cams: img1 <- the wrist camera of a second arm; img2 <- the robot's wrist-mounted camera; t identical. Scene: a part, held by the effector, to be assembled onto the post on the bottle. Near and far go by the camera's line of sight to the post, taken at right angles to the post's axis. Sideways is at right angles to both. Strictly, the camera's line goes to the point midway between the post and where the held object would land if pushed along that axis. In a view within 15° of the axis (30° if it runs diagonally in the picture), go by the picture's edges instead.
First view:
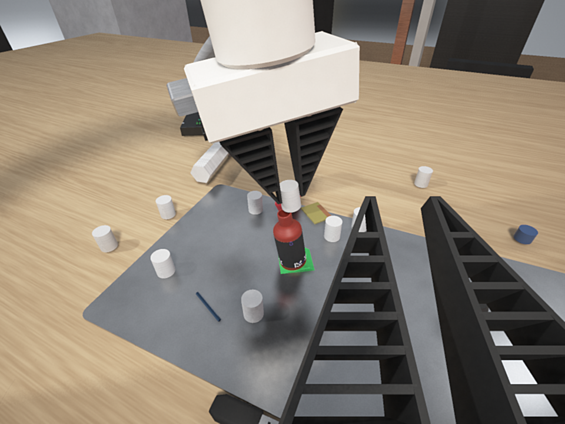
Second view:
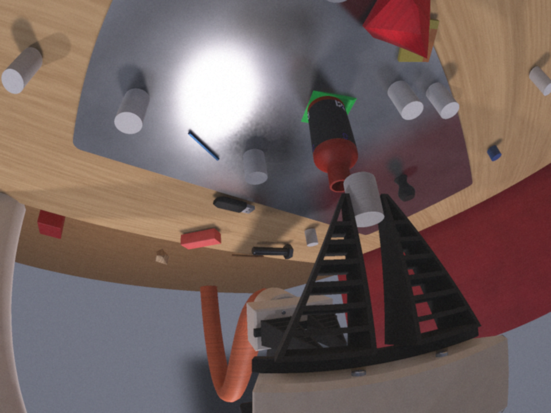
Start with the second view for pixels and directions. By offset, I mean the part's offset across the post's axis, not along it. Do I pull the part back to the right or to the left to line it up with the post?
left

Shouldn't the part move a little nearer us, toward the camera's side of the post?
No

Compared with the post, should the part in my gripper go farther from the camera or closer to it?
It should go farther from the camera.
